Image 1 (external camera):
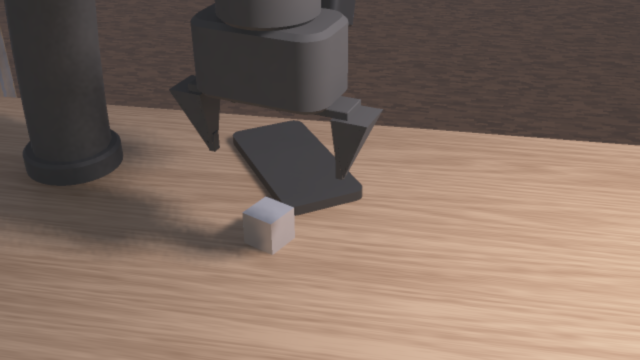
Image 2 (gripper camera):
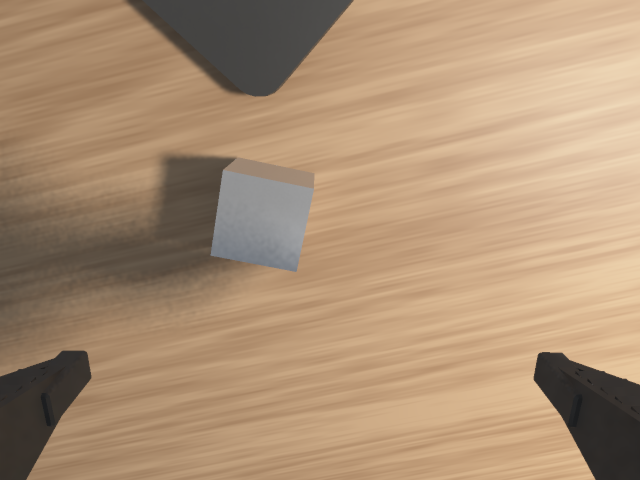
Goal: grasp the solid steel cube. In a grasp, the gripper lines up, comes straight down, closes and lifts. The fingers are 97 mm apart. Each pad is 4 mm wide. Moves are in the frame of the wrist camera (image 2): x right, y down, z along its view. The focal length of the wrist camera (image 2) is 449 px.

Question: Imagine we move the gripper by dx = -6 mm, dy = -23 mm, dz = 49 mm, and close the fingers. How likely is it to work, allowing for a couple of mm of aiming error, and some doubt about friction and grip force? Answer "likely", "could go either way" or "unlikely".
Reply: could go either way

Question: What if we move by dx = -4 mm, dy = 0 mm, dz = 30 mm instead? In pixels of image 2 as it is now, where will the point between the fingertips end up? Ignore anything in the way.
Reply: [302, 335]
